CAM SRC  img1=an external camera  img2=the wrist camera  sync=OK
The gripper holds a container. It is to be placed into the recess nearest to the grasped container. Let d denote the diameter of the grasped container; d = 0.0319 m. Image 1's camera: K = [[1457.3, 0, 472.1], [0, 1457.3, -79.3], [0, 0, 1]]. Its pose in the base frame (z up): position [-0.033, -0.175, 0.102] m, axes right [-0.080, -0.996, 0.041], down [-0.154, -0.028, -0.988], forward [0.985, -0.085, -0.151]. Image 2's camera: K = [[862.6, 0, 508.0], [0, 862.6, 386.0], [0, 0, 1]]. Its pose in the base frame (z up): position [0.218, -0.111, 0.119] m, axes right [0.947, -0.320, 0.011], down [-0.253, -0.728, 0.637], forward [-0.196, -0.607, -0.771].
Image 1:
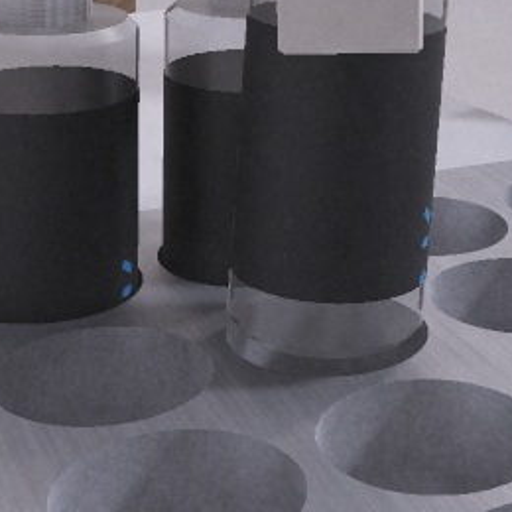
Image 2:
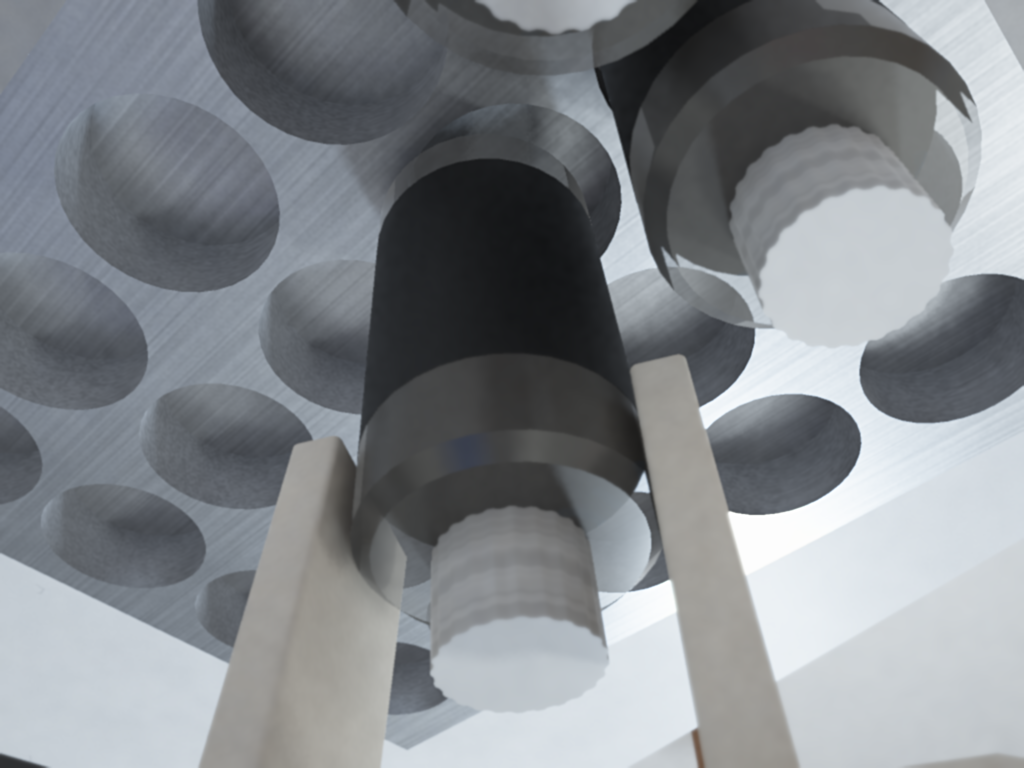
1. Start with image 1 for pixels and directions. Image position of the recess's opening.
(327, 330)
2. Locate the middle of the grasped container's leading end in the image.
(324, 323)
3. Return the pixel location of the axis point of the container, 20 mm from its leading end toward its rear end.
(333, 205)
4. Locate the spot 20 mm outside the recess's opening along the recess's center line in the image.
(331, 216)
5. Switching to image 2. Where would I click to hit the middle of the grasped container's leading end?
(484, 225)
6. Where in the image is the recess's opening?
(513, 208)
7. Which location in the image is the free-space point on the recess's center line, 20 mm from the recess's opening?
(516, 277)
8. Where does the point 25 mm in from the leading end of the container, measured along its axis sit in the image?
(492, 323)
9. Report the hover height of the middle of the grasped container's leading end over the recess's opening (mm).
3.4
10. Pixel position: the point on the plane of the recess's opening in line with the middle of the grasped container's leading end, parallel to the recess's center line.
(484, 214)
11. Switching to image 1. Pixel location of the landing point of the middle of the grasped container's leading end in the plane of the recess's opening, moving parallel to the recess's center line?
(324, 342)
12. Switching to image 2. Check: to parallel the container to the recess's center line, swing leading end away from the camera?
yes
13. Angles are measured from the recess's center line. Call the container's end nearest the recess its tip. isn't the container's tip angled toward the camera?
yes
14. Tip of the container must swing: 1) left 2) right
2
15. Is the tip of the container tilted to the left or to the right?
The tip is tilted to the left.
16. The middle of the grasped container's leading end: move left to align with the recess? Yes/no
no
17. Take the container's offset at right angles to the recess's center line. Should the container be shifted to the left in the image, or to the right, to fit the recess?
It should be shifted to the right.
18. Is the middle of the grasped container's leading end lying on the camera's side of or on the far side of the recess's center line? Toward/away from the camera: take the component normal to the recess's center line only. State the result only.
far side
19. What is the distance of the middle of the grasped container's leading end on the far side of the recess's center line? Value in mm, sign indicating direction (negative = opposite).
1.0
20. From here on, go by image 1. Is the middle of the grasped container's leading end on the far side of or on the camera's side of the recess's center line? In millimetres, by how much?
4.7 mm to the camera's side
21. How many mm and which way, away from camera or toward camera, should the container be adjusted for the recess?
4.7 mm away from the camera.
